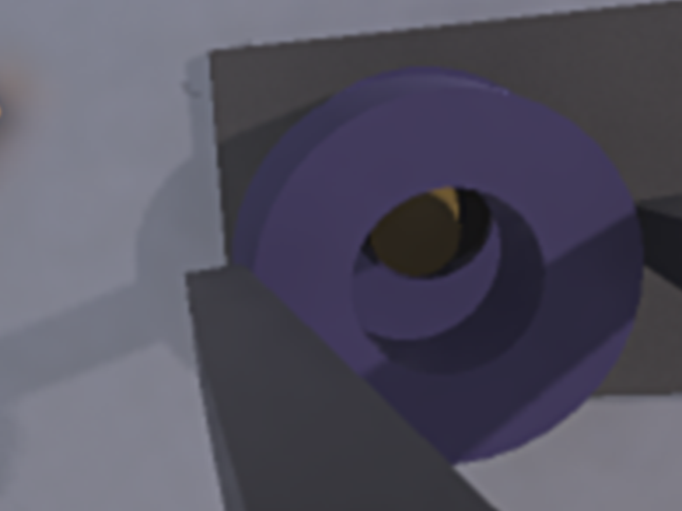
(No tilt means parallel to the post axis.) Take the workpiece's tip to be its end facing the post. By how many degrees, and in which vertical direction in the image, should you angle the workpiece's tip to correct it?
7° down

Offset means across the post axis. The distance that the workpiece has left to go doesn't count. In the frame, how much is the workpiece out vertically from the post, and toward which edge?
2 mm, toward the bottom edge

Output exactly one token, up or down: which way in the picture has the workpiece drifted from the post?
down

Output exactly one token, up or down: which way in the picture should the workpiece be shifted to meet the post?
up

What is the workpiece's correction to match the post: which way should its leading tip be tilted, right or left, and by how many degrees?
Right, 18 degrees

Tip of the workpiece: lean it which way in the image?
Right

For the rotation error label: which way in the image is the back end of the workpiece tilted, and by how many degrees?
Right, 18°
